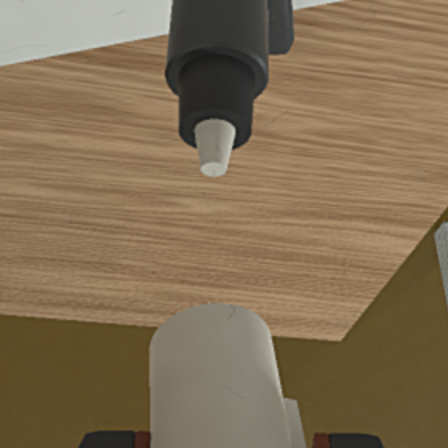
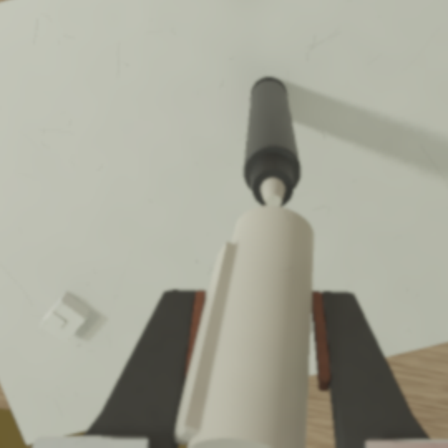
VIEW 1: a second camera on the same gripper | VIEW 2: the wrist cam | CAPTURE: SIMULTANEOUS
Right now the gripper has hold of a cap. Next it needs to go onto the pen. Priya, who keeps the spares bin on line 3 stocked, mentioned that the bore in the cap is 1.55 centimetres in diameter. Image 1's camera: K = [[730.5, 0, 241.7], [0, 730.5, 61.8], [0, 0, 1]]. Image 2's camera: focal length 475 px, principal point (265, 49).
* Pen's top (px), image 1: (213, 169)
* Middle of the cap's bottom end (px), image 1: (210, 345)
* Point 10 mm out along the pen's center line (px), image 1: (211, 221)
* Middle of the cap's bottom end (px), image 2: (274, 233)
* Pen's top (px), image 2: (273, 201)
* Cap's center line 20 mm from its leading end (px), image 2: (264, 314)
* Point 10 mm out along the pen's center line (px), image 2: (274, 219)
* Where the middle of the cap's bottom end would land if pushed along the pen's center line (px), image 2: (272, 181)
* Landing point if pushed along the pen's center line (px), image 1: (216, 189)
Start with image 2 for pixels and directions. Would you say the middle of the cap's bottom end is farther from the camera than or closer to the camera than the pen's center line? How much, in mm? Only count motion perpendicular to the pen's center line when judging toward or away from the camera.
6.4 mm closer
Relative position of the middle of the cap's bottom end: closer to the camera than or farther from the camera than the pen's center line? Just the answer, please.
Closer
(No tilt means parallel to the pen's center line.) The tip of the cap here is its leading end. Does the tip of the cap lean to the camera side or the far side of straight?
It leans to the camera side, by 20°.
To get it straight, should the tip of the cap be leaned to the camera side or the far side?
Lean it 20° to the far side.
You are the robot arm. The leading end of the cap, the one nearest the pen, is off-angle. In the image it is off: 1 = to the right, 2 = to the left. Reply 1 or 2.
1
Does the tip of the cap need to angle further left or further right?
Further left
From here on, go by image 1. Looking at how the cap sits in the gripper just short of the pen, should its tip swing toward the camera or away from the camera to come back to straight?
Its tip should swing 20° toward the camera.
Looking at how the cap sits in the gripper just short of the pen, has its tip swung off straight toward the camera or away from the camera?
Its tip has swung 20° away from the camera.
